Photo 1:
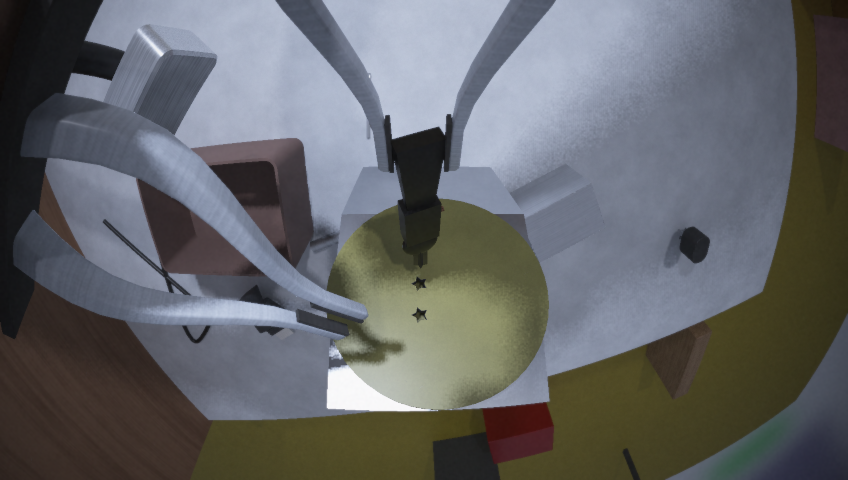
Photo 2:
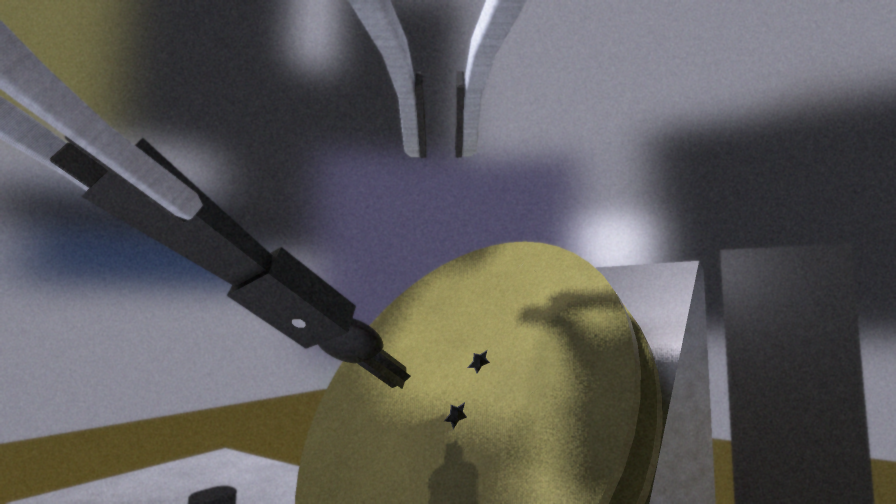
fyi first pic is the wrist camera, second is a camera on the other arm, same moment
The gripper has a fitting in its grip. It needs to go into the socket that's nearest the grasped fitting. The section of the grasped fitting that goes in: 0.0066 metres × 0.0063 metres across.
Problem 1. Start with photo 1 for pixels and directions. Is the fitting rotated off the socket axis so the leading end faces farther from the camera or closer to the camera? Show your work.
Leading end at (420, 262)
50 mm back along its center line: (419, 201)
If it were straight, that would be at (422, 205)
The difference has a component of 3.7 px farther from the camera
At about 2.25 px/mm, that's 3.7 / 2.25 = 1.6 mm
Its tail end leans asin(1.6 / 50) = 2° that way, so its leading end points closer to the camera
=> closer
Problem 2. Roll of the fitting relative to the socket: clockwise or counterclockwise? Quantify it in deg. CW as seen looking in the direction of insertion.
counterclockwise, 21 degrees
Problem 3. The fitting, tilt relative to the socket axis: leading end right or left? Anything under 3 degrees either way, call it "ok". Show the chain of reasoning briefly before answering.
Leading end at (420, 262)
50 mm back along its center line: (419, 201)
If it were straight, that would be at (422, 205)
The difference has a component of 3.3 px left
At about 2.72 px/mm, that's 3.3 / 2.72 = 1.2 mm
Its tail end leans asin(1.2 / 50) = 1° that way, so its leading end points right
=> ok
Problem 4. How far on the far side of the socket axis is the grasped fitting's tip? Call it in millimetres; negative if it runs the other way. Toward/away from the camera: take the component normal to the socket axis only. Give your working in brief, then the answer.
Photo 1: leading end at (420, 262), socket at (419, 283)
Photo 2: leading end at (401, 379), socket at (455, 414)
Let g be the gap along the axis, d the offset away from photo 1's camera, and s the offset to the right in photo 1
s ≈ 0.0 mm
In photo 1 it looks 10.2 mm out along the axis: 0.36 g + 0.93 d = 10.2
In photo 2 it looks 17.1 mm out along the axis: 0.73 g - 0.18 d + 0.66 s = 17.1
Solving: g = 23.9 mm, d = 1.7 mm
=> 1.7
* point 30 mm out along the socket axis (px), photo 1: (420, 260)
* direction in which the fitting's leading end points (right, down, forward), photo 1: [0.00, 0.50, 0.86]
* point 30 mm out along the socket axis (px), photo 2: (390, 362)
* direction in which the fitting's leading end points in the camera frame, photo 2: [0.59, 0.61, 0.54]
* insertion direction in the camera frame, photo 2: [0.59, 0.63, 0.50]
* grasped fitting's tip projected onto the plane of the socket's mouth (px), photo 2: (453, 419)
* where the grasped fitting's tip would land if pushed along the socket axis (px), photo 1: (419, 280)
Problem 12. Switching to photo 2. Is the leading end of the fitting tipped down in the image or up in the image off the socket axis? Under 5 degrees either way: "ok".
ok
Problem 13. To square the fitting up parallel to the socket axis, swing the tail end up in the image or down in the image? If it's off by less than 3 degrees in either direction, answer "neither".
neither
